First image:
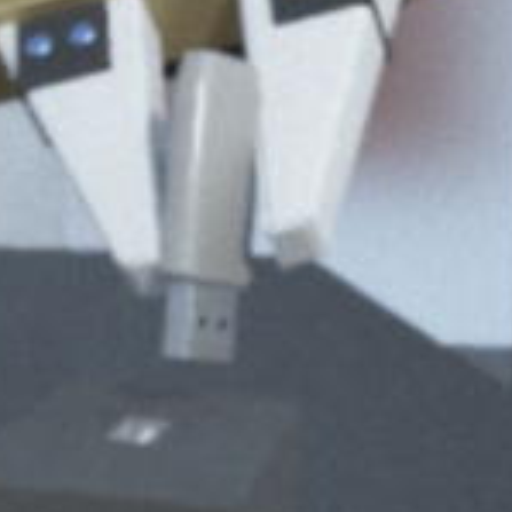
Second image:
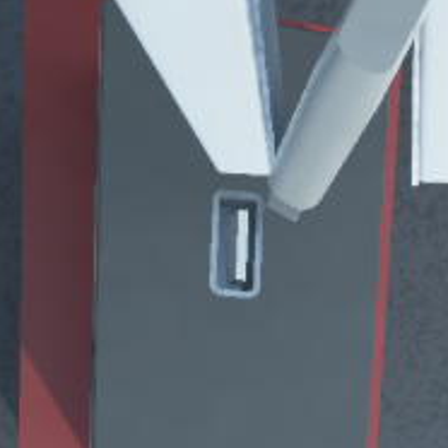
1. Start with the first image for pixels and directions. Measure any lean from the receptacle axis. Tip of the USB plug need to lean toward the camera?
No
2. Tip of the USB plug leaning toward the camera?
Yes
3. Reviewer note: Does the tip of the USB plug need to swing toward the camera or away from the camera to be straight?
The tip needs to swing 12° away from the camera.
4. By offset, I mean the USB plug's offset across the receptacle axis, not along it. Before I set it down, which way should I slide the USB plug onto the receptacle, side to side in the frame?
Left
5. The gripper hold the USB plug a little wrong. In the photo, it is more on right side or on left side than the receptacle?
Right side
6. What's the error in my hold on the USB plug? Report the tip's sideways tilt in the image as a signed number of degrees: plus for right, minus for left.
-2°
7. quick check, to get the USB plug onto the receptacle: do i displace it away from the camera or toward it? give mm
toward the camera, 7.3 mm
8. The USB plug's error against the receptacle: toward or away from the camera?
Away
